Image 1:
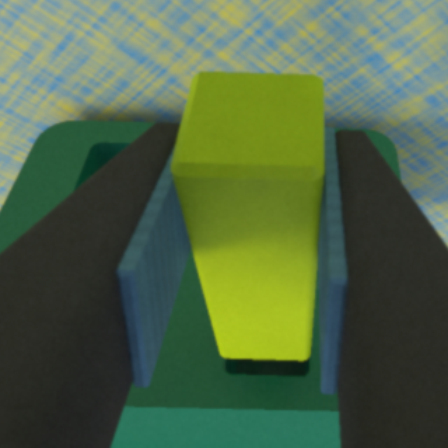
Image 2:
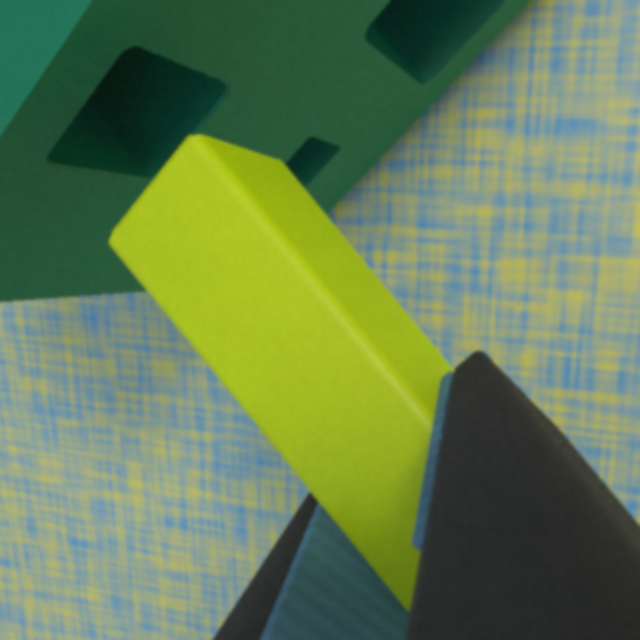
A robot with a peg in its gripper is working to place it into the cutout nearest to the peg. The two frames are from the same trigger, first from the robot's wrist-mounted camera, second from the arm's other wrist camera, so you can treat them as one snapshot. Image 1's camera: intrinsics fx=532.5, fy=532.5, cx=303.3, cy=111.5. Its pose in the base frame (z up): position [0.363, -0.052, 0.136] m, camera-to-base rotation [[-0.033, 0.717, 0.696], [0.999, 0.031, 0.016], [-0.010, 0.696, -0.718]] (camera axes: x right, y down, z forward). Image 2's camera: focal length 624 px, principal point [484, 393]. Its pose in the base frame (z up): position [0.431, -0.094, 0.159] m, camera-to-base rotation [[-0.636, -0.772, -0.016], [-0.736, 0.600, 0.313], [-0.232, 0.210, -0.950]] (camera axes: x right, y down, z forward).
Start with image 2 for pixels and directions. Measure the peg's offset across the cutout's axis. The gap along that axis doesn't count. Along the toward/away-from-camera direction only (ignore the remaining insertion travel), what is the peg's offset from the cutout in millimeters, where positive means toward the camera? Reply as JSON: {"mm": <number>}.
{"mm": 2}

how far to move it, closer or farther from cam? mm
farther, 2 mm

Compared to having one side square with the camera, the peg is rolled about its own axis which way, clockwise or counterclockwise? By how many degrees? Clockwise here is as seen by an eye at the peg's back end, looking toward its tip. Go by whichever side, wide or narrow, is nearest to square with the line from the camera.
Counterclockwise, 26°

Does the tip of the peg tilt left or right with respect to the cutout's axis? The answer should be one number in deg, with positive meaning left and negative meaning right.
0

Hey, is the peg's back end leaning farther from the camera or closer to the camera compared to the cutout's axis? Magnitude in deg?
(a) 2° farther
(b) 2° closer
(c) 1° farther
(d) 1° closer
b

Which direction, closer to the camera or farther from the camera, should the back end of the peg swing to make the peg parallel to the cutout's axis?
Farther

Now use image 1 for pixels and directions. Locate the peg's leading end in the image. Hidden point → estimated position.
[267, 316]

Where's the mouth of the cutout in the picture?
[269, 332]

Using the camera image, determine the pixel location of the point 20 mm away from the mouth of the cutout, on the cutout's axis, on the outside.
[268, 290]

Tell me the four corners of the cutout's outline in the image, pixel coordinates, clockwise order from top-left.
[233, 293], [309, 295], [309, 375], [224, 373]

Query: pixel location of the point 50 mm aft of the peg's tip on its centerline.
[257, 174]

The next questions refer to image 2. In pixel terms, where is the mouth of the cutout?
[145, 123]

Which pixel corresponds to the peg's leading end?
[196, 194]

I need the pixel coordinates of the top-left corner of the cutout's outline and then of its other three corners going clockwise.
[130, 45], [232, 87], [156, 181], [44, 164]

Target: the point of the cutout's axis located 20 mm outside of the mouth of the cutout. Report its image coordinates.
[243, 241]

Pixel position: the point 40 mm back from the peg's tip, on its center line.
[392, 433]

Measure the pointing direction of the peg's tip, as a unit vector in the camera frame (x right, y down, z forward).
[-0.64, -0.77, 0.03]

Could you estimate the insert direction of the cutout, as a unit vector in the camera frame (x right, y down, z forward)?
[-0.64, -0.77, -0.02]

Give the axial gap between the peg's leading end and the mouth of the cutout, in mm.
12 mm

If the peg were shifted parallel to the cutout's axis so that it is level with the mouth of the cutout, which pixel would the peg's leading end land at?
[134, 119]

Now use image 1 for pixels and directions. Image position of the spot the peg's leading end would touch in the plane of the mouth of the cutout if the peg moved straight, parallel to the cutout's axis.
[268, 340]

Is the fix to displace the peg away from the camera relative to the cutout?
Yes

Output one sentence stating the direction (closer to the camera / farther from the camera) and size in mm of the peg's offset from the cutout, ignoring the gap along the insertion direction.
The peg is 2 mm closer to the camera.

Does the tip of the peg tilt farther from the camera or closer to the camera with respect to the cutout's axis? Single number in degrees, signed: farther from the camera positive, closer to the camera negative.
2

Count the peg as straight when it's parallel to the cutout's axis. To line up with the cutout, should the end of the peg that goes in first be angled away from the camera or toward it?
toward
